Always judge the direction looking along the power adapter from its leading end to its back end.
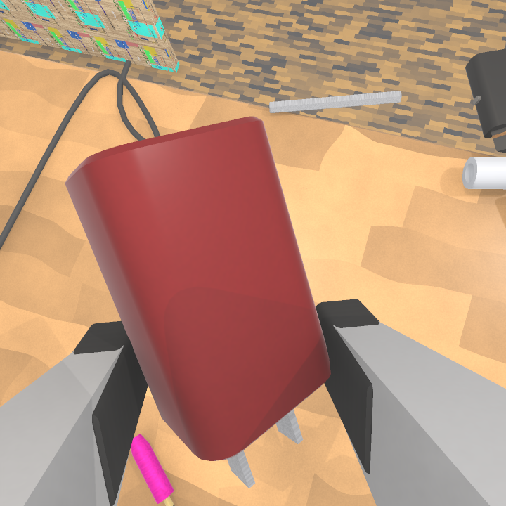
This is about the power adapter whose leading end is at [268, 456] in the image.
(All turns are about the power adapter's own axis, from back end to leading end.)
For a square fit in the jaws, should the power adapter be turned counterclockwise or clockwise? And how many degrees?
counterclockwise, 31°
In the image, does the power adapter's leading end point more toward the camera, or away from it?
away
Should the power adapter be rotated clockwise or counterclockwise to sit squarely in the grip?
counterclockwise
